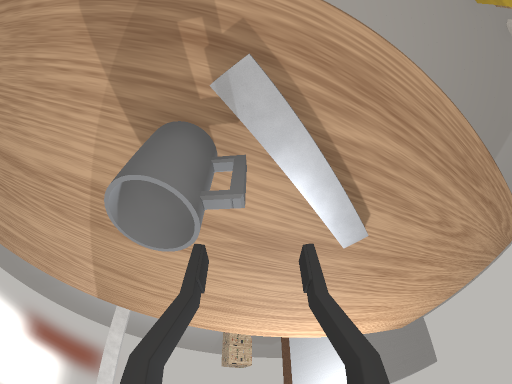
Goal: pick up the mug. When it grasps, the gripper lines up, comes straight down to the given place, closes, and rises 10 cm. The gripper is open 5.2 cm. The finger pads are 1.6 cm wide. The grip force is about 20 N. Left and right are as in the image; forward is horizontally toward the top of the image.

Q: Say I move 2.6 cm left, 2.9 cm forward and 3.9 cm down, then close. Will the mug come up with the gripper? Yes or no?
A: No
